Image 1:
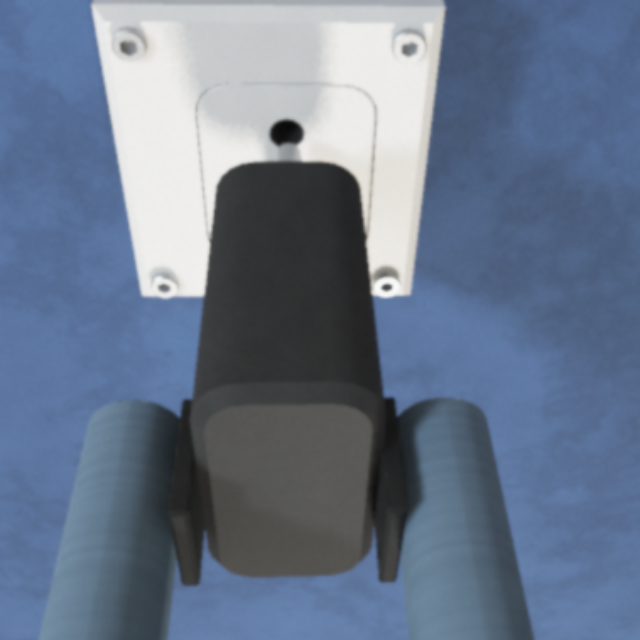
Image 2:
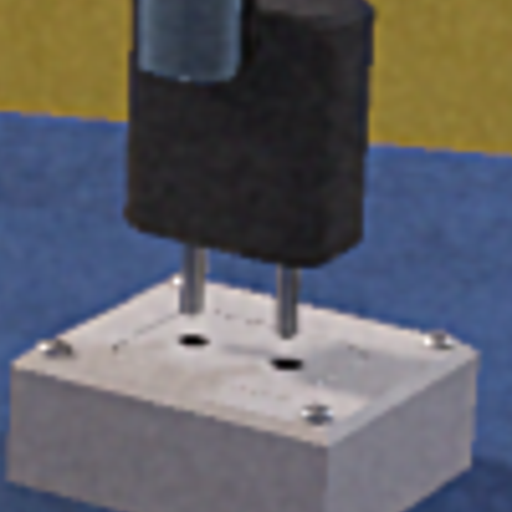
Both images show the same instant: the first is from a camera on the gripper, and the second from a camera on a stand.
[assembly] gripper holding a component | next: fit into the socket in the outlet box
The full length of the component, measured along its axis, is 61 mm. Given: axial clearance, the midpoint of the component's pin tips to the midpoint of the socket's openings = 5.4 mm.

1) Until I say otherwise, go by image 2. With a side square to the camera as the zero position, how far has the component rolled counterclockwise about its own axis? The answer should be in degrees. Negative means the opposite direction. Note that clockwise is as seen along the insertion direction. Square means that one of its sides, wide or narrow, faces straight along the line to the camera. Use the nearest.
-29

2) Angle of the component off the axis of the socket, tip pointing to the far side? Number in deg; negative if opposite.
0

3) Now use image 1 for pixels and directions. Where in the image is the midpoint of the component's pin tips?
[289, 197]

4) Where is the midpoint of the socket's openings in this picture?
[287, 178]

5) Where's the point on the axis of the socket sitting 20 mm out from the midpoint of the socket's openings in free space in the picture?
[286, 250]

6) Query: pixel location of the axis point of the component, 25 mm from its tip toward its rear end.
[289, 295]

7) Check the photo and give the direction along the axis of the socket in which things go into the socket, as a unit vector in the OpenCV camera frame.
[-0.03, -0.66, 0.75]

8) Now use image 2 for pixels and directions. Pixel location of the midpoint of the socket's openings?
[239, 352]

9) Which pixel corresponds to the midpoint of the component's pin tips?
[238, 324]

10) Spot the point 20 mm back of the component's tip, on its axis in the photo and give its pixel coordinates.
[243, 217]

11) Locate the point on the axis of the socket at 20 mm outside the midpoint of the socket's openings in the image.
[244, 245]

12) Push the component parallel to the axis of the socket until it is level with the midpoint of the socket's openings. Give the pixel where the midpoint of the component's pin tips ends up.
[237, 352]

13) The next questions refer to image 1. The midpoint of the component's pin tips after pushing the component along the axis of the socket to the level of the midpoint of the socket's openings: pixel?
[289, 179]
